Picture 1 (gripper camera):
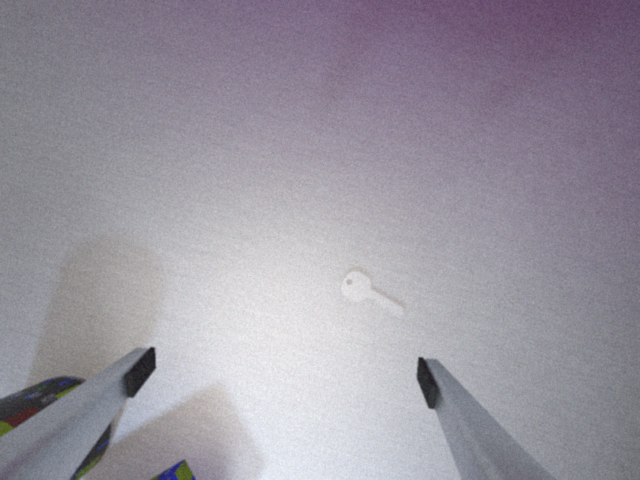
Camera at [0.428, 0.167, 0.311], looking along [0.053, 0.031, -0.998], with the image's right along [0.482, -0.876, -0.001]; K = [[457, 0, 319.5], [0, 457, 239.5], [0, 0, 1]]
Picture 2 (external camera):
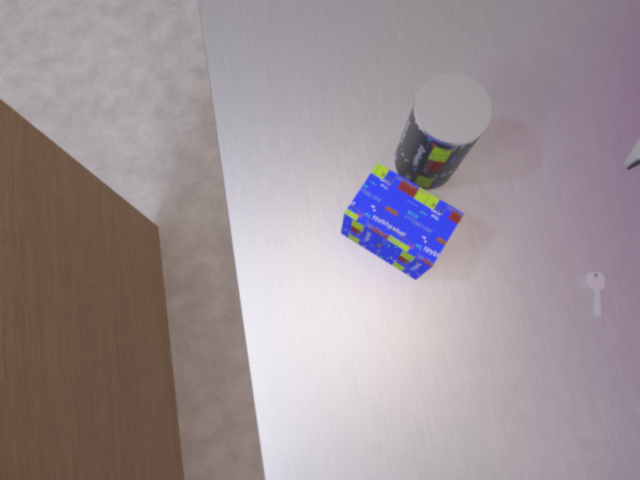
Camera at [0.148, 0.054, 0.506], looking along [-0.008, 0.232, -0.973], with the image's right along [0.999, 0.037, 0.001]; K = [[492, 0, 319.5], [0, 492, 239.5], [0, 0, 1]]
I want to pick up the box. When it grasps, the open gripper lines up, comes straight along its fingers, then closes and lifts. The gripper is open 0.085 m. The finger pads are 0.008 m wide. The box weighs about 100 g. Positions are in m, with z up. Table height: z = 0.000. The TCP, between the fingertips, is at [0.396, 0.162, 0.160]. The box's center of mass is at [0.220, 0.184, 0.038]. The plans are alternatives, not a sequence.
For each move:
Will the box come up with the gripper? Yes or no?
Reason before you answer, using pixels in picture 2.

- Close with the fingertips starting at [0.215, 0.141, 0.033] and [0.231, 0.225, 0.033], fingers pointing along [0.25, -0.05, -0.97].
Open fingertips: [391, 267] and [407, 187]
Their height above the table: 0.033 m
Way in: clear.
The fingers overlap it by 0.046 m from their tips.
Width at the pads: 0.067 m
Once gripped, the pads press on it about 15° from head-on.
Weight: about 100 g
Center of mass: [397, 224]
The pads can hold that.
Answer: Yes

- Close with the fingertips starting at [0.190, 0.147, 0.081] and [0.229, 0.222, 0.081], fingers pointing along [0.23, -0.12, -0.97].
Open fingertips: [370, 250] and [415, 171]
Their height above the table: 0.081 m
Way in: clear.
Between the pads: nothing. They close 0.004 m short of it.
Answer: No

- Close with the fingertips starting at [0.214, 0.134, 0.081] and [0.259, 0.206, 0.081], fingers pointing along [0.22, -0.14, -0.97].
Open fingertips: [398, 266] and [448, 190]
Their height above the table: 0.081 m
Way in: clear.
Between the pads: nothing. They close 0.004 m short of it.
Answer: No

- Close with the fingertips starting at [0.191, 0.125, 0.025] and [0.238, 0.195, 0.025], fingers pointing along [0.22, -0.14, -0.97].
Open fingertips: [366, 285] and [413, 217]
Their height above the table: 0.025 m
Way in: a finger hits the box at [408, 191].
Answer: No

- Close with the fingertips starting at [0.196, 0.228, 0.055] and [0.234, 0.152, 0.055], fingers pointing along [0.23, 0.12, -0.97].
Open fingertips: [375, 175] and [415, 252]
Their height above the table: 0.055 m
Way in: a finger hits the box at [411, 252].
Answer: No
